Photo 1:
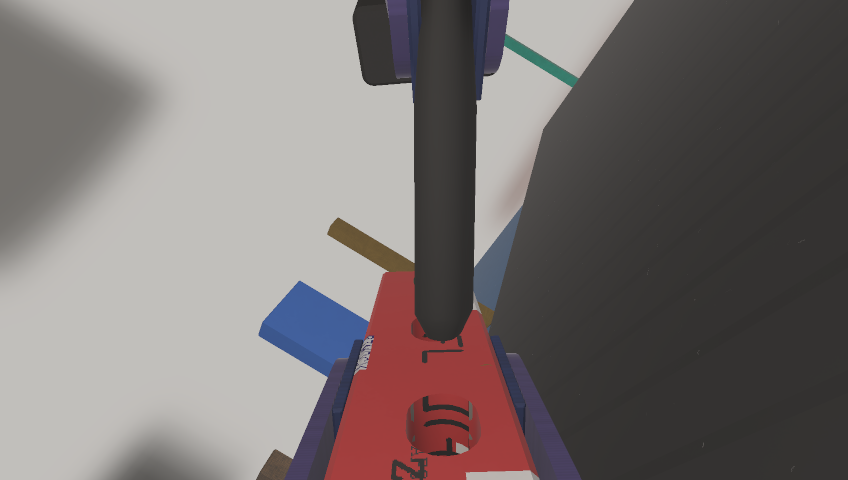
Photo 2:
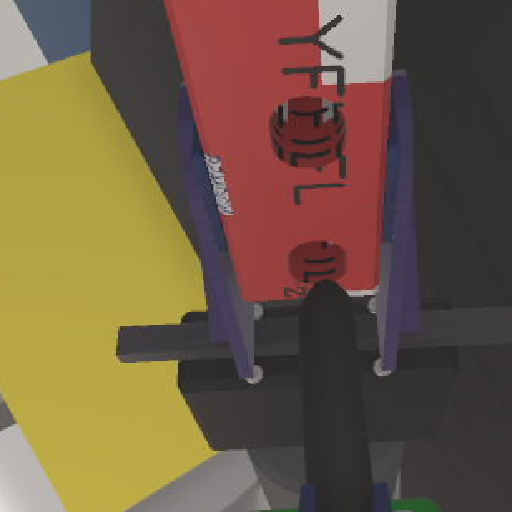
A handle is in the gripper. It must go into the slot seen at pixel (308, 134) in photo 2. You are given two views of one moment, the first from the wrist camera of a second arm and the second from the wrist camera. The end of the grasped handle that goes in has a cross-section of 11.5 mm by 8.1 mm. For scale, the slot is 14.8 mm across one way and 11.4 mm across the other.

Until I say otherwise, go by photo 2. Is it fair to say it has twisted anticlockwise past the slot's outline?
No
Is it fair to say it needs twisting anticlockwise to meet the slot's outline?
Yes
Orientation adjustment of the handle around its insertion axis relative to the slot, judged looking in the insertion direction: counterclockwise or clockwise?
counterclockwise
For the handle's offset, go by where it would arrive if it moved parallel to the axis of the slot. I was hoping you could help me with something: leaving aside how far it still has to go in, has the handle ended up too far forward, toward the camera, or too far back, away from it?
back
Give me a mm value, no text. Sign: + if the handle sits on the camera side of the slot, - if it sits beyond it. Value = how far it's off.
-26.5
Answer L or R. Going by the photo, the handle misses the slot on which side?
R
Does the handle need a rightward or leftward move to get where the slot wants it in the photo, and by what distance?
Leftward, 1.3 mm
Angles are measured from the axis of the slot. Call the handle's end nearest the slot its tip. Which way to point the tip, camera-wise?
Toward the camera.
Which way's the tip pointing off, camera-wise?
Away from the camera.
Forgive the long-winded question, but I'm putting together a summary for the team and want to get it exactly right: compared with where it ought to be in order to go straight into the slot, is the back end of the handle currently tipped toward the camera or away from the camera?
Toward
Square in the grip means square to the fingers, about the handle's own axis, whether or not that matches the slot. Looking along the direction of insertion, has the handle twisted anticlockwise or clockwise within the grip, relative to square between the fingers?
clockwise
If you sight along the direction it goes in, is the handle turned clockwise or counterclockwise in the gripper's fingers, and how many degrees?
Clockwise, 28.8 degrees
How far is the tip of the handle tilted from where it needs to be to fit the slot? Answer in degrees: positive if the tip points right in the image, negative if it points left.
-1.6°
